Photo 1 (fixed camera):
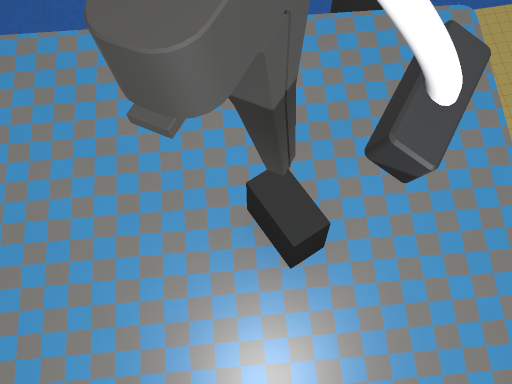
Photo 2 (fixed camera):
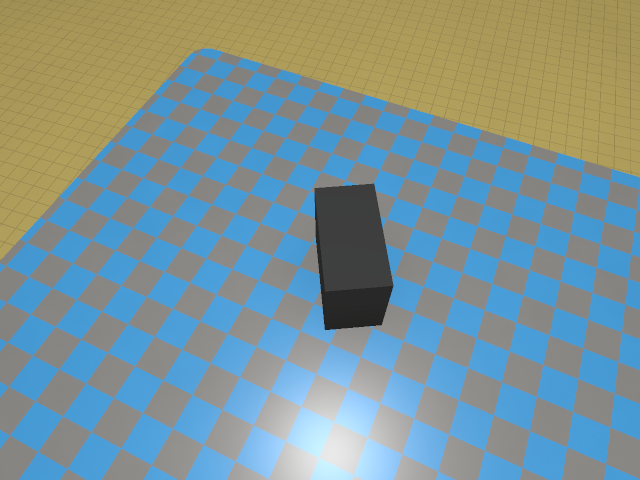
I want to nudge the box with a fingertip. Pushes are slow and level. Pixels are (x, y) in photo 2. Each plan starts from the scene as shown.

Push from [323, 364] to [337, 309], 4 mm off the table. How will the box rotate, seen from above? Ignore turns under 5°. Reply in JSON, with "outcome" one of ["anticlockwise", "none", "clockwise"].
{"outcome": "none"}

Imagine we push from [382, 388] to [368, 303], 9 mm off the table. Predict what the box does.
It slides, and turns counterclockwise by about 10° (seen from above).

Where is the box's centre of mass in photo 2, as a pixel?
[348, 258]
